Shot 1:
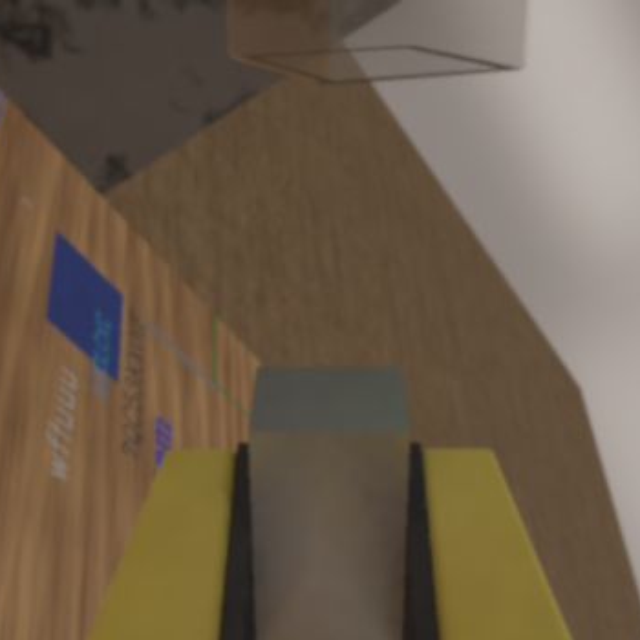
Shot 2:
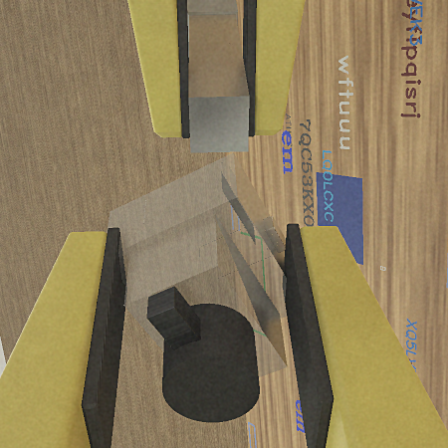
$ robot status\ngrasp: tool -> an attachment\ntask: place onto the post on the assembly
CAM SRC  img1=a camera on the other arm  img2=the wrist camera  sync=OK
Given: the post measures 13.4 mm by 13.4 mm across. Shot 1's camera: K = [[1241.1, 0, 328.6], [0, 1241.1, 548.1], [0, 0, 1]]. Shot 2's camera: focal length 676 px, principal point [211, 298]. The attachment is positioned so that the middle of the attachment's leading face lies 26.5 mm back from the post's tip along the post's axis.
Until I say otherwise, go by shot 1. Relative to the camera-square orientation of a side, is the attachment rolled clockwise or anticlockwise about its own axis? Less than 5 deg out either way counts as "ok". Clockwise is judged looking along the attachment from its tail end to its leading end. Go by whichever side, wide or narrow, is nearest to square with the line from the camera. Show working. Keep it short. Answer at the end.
Across its leading end, its midline runs from [270, 70] to [469, 56]
Square to the camera, that would run from [260, 62] to [487, 63]
So it's rolled about 29° anticlockwise
Answer: Anticlockwise
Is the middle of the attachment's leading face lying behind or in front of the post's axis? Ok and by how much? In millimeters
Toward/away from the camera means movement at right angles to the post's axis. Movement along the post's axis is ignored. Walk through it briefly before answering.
Shot 1: leading end at [373, 63], post at [329, 397]
Shot 2: leading end at [205, 213], post at [219, 125]
Let g be the gap along the axis, d the offset away from shot 1's camera, and s the offset to the right in shot 1
s ≈ 3.5 mm
In shot 1 it looks 26.9 mm out along the axis: 0.91 g + 0.42 d - 0.01 s = 26.9
In shot 2 it looks 17.1 mm out along the axis: 0.42 g + 0.91 d - 0.07 s = 17.1
Solving: g = 26.4 mm, d = 6.9 mm
Answer: Behind, 6.9 mm
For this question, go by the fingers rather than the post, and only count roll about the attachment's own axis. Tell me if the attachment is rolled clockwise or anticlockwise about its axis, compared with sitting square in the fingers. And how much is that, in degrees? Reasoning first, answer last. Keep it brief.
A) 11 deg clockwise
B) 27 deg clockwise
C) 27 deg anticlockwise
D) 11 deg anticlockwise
Across its leading end, its midline runs from [270, 70] to [469, 56]
Square in the fingers, that would run from [259, 62] to [486, 63]
So it's rolled about 27° anticlockwise
Answer: C
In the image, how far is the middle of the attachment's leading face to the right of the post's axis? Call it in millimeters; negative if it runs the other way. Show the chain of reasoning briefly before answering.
Leading end at [373, 63], post at [329, 397]
Gap along the axis ≈ 26.5 mm
Pushed straight on, it lands at [367, 365]
Its miss has a component of 38.5 px to the right
Scale that way ≈ 11.11 px/mm
Offset = 38.5 / 11.11 = 3.5 mm
Answer: 3.5
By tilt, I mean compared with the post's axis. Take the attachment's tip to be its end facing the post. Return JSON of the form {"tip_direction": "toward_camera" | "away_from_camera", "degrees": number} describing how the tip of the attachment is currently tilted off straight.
{"tip_direction": "toward_camera", "degrees": 3}
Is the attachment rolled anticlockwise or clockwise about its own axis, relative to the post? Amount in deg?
Anticlockwise, 27 deg
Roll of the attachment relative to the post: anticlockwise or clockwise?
Anticlockwise
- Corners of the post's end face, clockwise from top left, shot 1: [256, 366], [401, 366], [410, 431], [248, 431]
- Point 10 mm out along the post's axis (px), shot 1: [329, 287]
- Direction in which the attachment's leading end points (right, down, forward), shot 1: [0.00, 0.88, 0.48]
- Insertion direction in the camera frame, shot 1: [0.00, 0.85, 0.53]
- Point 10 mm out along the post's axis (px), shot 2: [220, 145]
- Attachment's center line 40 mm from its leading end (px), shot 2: [210, 358]
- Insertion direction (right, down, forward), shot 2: [-0.02, -0.63, 0.78]
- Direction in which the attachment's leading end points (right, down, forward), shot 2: [-0.02, -0.67, 0.74]
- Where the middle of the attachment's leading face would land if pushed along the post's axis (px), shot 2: [204, 153]
